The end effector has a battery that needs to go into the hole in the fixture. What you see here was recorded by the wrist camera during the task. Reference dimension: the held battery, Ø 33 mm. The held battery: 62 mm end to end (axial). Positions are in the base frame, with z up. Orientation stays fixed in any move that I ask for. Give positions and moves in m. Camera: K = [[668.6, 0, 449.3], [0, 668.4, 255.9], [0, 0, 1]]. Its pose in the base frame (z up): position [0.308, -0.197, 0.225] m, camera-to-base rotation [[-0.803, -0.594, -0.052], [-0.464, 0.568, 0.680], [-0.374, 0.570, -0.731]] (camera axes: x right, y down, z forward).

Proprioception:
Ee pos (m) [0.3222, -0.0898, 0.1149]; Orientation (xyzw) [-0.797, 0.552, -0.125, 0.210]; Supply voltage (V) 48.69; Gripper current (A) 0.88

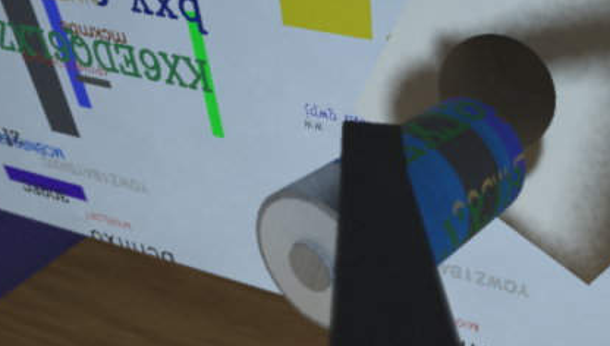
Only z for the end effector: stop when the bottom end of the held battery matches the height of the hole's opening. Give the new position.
[0.3222, -0.0898, 0.1016]
